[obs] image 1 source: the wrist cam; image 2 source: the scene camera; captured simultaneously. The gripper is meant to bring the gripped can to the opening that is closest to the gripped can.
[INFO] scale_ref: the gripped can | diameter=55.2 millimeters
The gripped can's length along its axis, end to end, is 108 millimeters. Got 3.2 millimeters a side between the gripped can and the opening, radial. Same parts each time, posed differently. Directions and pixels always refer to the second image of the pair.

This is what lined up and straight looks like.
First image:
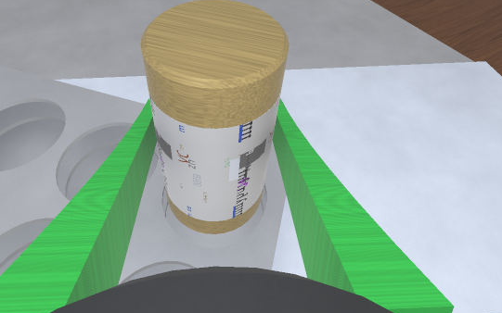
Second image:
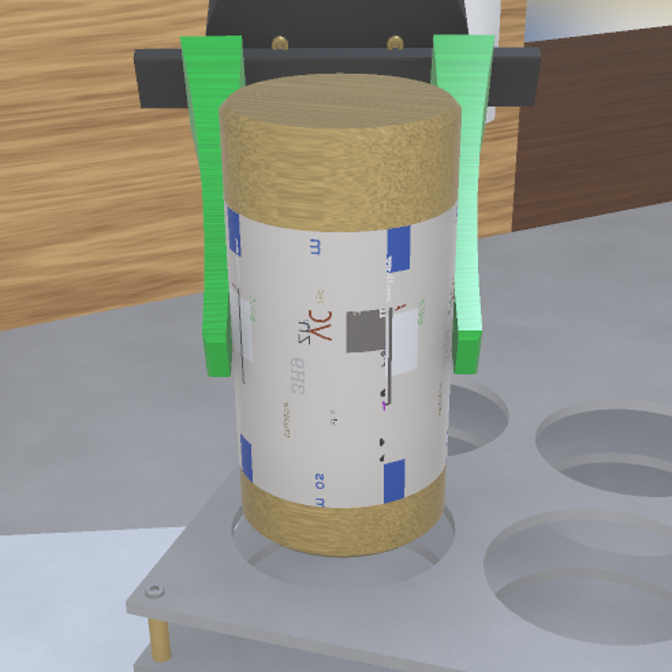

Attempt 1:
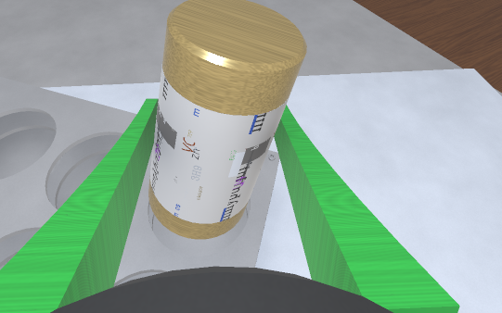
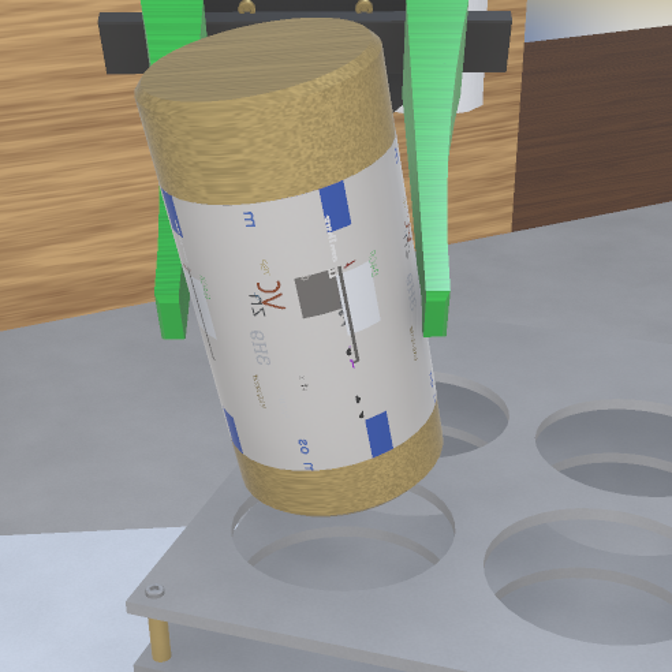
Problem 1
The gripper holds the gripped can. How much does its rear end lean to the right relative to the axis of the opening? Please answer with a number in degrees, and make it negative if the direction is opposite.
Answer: -9.8
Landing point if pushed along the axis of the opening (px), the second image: (343, 516)
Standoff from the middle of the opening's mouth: 19.1 mm

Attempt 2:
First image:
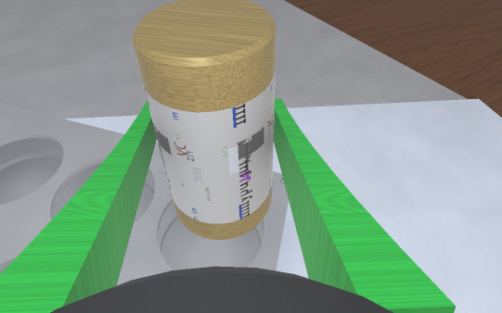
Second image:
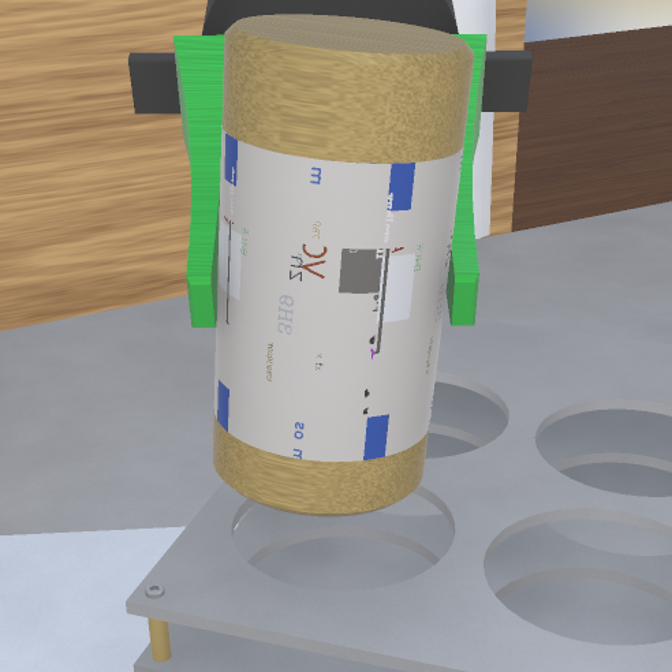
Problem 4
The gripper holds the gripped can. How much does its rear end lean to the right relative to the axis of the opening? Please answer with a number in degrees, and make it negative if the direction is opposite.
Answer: 4.8
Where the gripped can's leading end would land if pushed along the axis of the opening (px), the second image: (319, 536)
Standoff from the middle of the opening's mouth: 21.5 mm

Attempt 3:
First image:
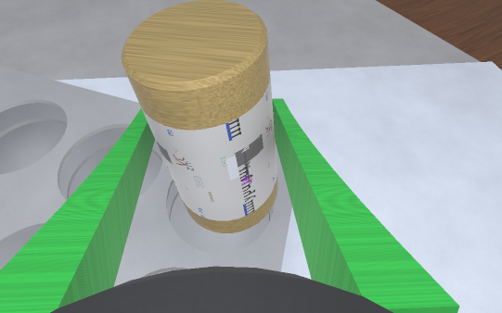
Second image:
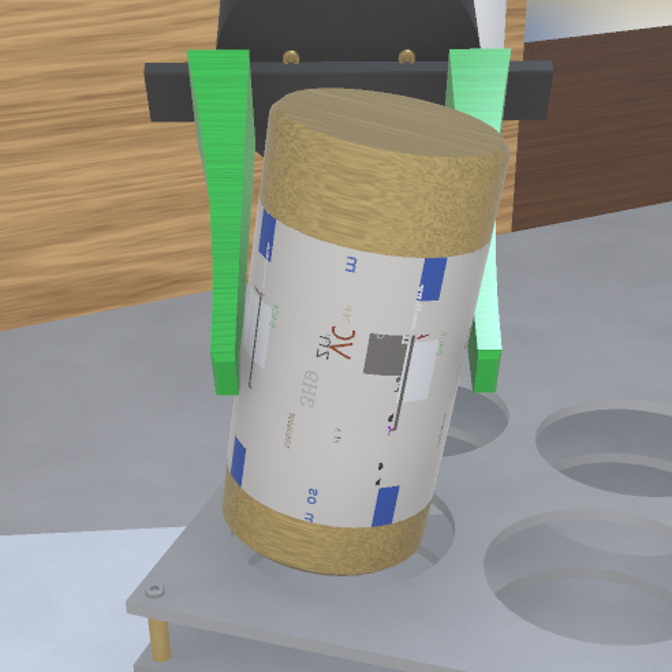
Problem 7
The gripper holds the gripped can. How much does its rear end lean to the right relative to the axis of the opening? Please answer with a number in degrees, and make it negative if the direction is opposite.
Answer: 9.2
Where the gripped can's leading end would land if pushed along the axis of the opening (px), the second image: (322, 533)
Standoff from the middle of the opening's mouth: 4.2 mm
